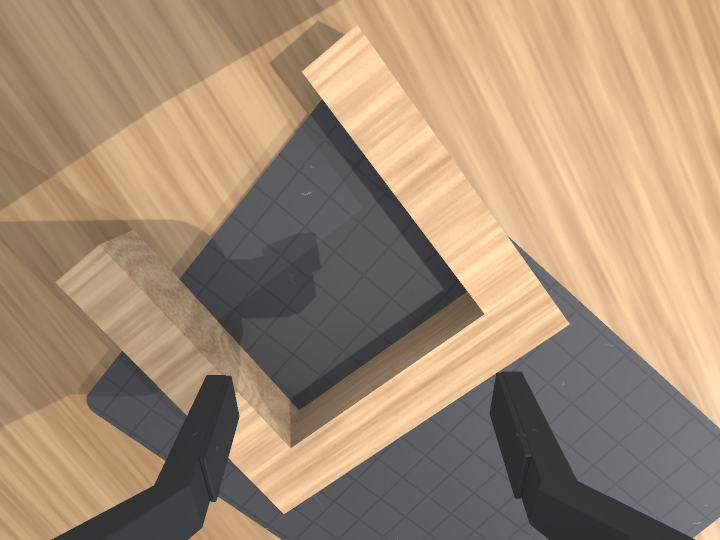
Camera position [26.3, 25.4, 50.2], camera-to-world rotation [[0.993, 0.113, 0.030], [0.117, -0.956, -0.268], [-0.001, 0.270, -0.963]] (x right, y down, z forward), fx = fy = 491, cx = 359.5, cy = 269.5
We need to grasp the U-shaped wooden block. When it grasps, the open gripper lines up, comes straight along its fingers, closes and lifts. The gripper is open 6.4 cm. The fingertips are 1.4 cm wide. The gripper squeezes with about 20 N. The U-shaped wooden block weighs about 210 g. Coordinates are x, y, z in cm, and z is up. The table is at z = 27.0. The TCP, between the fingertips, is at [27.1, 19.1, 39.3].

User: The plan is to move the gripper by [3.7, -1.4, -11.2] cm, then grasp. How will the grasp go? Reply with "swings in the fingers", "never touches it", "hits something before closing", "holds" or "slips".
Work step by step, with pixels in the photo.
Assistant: Open fingertips: [368, 308] and [502, 306]
Their height above the table: 1.0 cm
Way in: a finger hits the U-shaped wooden block at [517, 351].
Answer: hits something before closing
